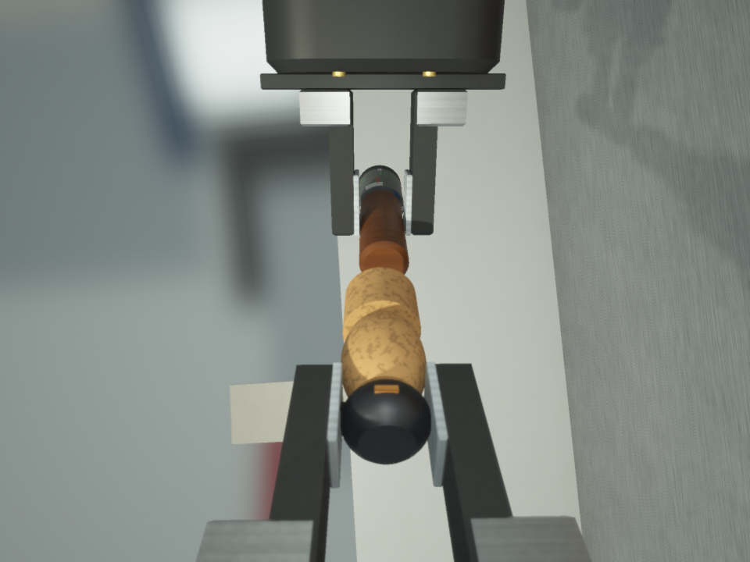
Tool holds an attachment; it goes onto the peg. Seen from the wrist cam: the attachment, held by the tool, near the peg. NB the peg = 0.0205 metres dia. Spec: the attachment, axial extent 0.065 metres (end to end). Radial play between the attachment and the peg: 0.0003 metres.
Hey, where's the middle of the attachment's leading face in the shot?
(380, 297)

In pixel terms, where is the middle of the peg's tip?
(384, 265)

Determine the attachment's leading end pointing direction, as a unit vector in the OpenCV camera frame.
[-0.02, -0.53, 0.85]

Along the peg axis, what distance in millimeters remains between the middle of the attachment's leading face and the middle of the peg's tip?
27 mm

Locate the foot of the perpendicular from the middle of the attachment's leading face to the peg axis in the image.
(386, 303)

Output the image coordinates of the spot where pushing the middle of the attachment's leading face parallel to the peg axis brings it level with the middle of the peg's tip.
(378, 259)

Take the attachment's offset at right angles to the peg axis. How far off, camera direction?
3 mm too close to the camera.

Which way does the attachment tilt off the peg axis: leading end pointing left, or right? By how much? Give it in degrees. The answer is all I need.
0°
